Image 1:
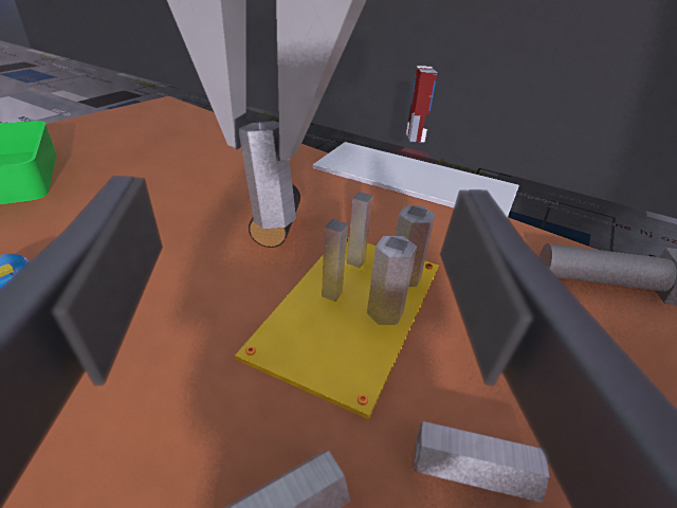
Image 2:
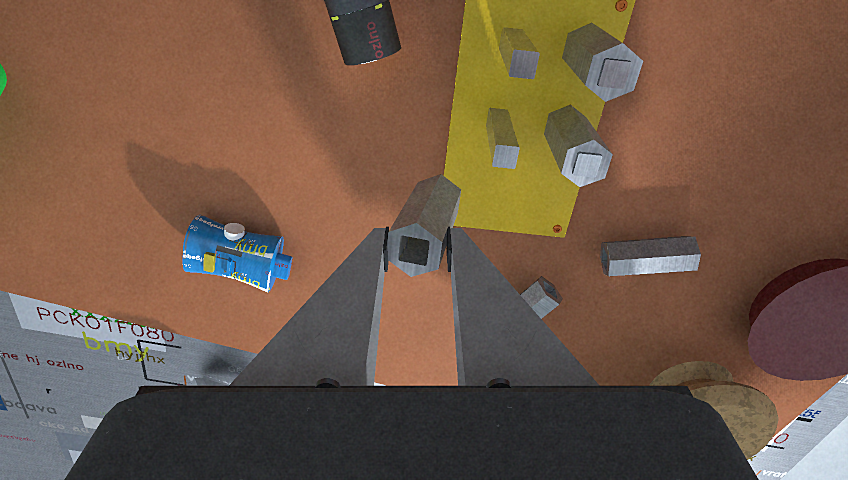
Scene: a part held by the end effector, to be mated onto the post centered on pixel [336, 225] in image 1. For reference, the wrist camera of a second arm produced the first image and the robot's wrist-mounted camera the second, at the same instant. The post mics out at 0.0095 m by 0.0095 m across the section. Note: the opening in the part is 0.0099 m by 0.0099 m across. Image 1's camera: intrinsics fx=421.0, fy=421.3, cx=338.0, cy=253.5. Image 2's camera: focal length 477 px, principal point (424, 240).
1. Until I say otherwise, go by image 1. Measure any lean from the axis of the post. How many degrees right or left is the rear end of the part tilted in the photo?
6° left.
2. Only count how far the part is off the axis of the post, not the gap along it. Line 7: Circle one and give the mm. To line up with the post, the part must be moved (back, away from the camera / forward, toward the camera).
Back, away from the camera, 4.5 mm
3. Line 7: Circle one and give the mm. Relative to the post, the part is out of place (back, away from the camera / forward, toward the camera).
Forward, toward the camera, 4.5 mm
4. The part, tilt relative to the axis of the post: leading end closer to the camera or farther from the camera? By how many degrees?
closer, 7 degrees
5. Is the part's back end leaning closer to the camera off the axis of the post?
no
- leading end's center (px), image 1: (275, 220)
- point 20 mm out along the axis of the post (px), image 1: (338, 190)
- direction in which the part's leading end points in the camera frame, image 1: [0.06, 0.87, 0.49]
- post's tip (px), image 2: (505, 156)
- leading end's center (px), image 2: (438, 197)
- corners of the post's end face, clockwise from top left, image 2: (496, 144), (519, 147), (515, 169), (492, 166)
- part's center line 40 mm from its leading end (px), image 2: (417, 242)
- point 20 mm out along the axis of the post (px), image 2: (510, 178)
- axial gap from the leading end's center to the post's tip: 4.9 mm
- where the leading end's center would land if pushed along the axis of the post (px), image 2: (438, 191)
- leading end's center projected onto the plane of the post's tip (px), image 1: (275, 229)
